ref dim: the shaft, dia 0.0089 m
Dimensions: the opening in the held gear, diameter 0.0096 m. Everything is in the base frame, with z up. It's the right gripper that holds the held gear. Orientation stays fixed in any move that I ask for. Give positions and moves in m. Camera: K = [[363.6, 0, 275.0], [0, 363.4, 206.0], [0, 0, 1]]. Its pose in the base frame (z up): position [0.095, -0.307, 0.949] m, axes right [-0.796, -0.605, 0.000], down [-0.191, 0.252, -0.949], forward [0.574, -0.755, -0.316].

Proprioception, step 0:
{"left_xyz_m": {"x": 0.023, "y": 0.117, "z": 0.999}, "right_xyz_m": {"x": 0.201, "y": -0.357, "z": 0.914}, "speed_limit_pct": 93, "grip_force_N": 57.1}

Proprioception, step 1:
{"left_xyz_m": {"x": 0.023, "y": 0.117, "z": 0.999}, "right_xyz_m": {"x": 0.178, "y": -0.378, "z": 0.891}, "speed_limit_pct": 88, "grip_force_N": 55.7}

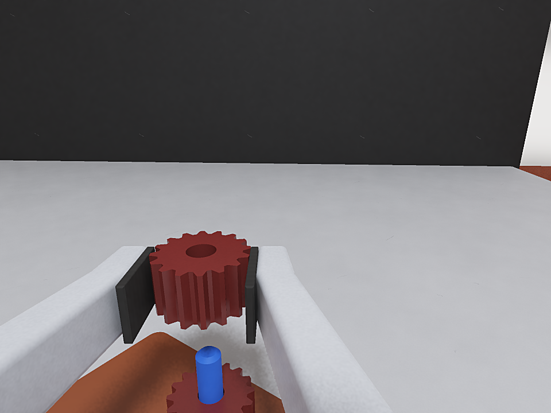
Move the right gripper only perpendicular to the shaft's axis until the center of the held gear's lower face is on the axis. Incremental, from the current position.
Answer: {"x": -0.001, "y": 0.001, "z": 0.000}
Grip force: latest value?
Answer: 55.7 N
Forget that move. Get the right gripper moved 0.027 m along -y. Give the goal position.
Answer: {"x": 0.178, "y": -0.405, "z": 0.891}
